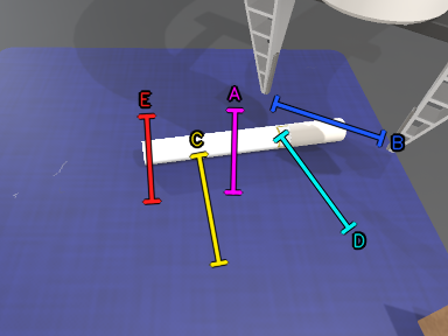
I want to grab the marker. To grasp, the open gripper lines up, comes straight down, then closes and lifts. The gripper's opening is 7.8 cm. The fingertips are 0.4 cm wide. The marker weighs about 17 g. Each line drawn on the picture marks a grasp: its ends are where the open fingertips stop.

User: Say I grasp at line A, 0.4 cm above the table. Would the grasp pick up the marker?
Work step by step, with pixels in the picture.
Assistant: Open fingertips: [233, 192] and [235, 110]
Way in: clear.
The fingers overlap it by 1.2 cm from their tips.
Width at the pads: 1.7 cm
Once gripped, the pads press on it about 15° from head-on.
Weight: about 17 g
Center of mass: [245, 140], 0.8 cm horizontally from the middle of where it's gripped
The pads can hold that.
Answer: Yes.
